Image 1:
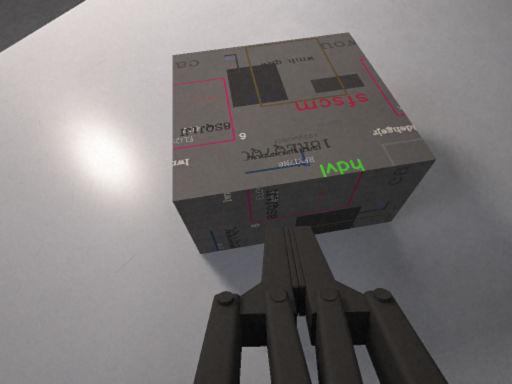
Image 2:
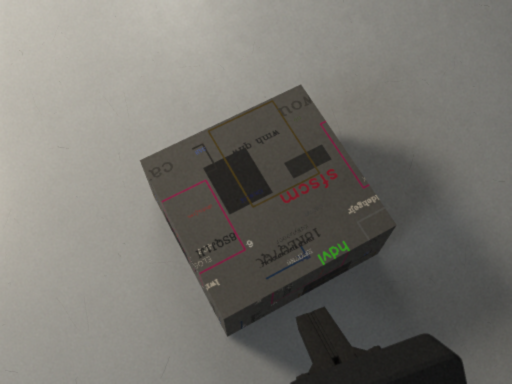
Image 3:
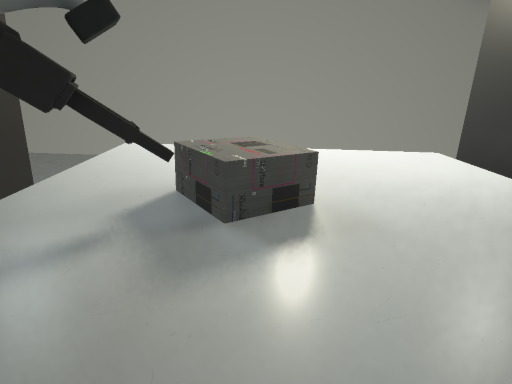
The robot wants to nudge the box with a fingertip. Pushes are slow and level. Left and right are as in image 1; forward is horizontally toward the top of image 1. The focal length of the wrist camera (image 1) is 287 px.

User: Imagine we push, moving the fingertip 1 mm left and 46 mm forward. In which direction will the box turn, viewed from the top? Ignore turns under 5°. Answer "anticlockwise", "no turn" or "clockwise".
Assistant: no turn

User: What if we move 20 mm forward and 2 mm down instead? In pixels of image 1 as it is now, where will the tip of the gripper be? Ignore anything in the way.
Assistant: (285, 203)

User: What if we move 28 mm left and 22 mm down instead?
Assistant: (231, 258)

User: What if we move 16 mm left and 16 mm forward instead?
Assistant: (253, 208)
